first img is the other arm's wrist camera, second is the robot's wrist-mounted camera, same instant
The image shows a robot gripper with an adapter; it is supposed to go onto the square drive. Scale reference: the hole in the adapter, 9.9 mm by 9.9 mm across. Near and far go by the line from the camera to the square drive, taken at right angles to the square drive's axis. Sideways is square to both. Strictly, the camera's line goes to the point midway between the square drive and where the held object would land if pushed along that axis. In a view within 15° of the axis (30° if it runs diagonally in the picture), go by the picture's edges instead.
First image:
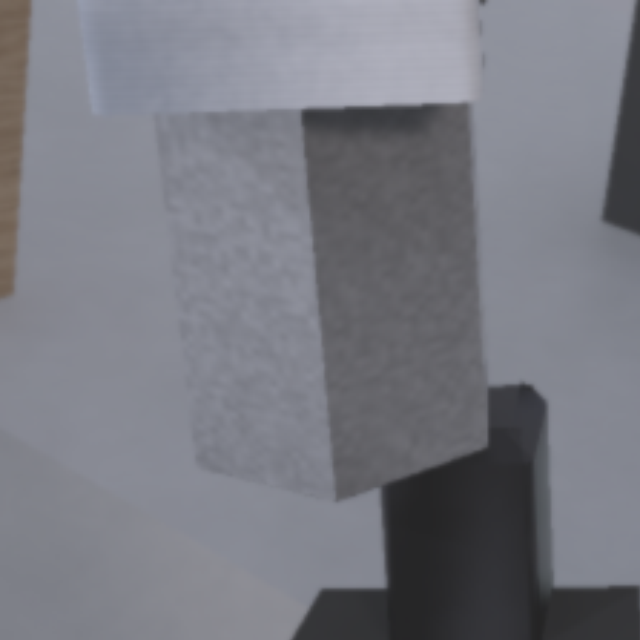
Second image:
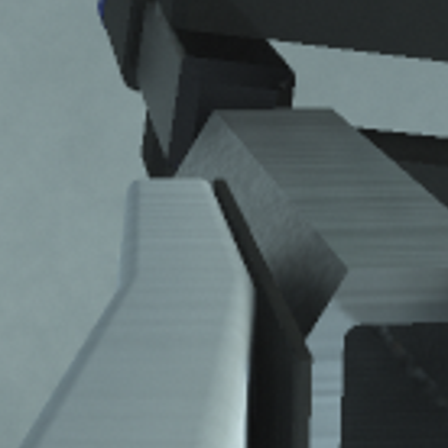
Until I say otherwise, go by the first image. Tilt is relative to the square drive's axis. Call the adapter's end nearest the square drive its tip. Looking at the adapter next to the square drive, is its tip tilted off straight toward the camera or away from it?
Its tip is tilted off away from the camera.

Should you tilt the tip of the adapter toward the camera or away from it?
toward

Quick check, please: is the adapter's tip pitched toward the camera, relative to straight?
No

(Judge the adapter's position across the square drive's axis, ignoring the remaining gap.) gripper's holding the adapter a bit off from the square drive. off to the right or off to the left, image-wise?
to the left

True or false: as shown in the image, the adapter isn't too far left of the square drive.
False

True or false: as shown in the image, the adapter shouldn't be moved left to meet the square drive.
True

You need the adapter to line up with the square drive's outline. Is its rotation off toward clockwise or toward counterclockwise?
It's off toward counterclockwise.

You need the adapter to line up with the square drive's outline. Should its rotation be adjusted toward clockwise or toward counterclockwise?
It should be adjusted toward clockwise.

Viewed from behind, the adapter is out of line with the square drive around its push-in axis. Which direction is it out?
Counterclockwise

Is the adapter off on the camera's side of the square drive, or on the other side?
the camera's side

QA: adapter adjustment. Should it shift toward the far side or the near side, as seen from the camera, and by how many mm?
Far side, 2.4 mm

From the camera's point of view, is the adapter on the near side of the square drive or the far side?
The near side.
